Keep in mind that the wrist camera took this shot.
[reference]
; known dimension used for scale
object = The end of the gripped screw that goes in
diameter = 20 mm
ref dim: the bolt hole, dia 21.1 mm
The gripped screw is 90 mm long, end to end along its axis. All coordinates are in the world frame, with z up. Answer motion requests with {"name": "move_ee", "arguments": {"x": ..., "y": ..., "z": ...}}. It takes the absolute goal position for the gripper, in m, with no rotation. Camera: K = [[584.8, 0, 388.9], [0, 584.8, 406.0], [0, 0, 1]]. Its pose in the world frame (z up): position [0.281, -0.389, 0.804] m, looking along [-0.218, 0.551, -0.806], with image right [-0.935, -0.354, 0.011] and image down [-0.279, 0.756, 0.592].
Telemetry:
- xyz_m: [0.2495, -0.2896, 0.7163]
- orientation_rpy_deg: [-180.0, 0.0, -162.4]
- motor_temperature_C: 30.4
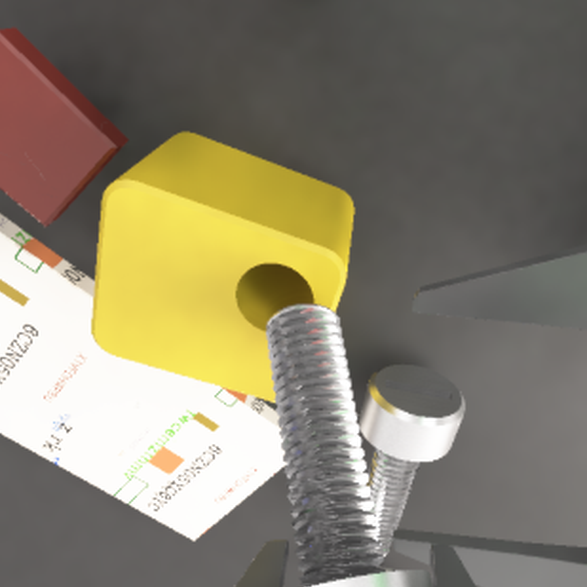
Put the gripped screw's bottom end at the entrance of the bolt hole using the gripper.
{"name": "move_ee", "arguments": {"x": 0.2581, "y": -0.2912, "z": 0.7114}}
